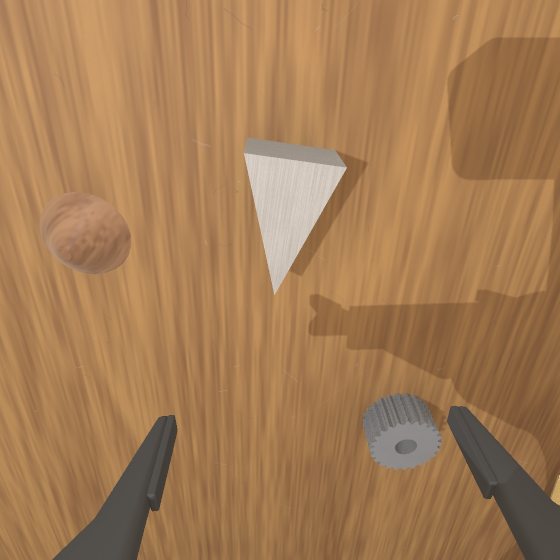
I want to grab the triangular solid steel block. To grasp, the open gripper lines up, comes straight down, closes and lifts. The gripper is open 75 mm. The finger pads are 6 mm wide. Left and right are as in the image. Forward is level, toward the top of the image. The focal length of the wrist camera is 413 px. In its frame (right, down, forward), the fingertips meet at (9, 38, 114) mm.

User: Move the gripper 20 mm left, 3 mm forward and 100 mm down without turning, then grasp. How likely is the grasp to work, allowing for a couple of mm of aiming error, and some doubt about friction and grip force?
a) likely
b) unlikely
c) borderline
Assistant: a

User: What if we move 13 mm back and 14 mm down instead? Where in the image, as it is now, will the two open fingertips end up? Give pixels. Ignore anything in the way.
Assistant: (188, 416) and (423, 409)

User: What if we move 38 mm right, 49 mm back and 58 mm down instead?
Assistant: (297, 396) and (460, 390)

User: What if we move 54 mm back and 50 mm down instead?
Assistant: (211, 419) and (380, 413)

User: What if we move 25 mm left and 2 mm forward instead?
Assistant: (84, 419) and (360, 410)

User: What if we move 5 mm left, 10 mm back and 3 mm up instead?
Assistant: (161, 455) and (427, 446)

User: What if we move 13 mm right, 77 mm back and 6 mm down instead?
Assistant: (239, 551) and (435, 543)

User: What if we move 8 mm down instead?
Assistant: (181, 400) and (437, 391)
